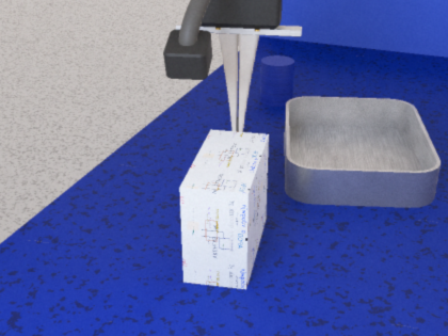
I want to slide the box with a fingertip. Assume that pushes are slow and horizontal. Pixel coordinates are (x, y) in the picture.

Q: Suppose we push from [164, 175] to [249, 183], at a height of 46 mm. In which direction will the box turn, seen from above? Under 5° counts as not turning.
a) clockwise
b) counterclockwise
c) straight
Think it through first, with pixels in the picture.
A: In the picture, it goes mostly right.
The center of mass is at [227, 205].
The push's line passes above the center of mass.
Pushing right, above the center of mass, turns it clockwise.
Answer: a
